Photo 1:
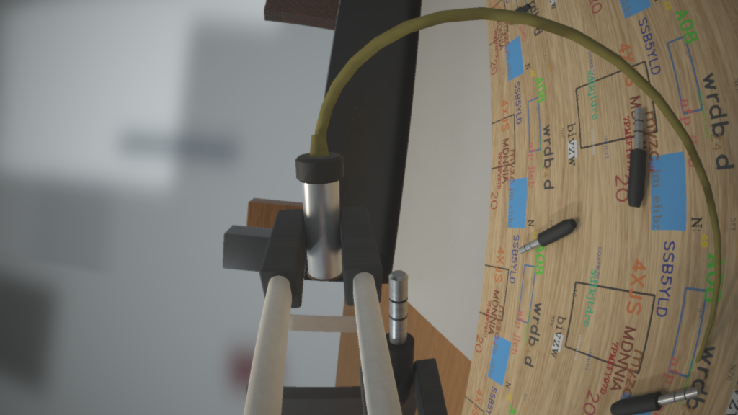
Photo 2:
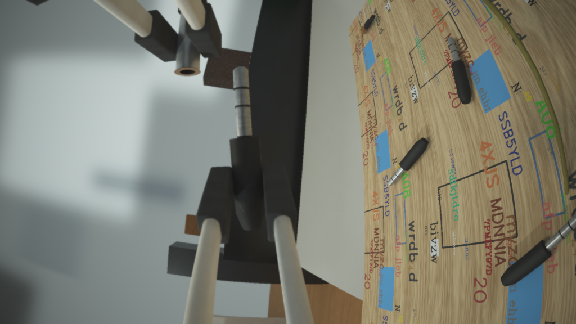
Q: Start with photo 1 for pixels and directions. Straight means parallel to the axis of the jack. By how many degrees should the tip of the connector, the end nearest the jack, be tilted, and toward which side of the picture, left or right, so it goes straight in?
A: 2.3° to the right
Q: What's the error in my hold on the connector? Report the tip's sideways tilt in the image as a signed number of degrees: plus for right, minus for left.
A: -2.3°
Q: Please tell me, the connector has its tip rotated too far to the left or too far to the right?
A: Too far to the left.
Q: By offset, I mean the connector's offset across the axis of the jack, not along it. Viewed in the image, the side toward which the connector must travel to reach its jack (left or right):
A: Left
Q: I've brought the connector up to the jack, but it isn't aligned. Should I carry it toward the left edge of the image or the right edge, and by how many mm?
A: The left edge, 23.9 mm
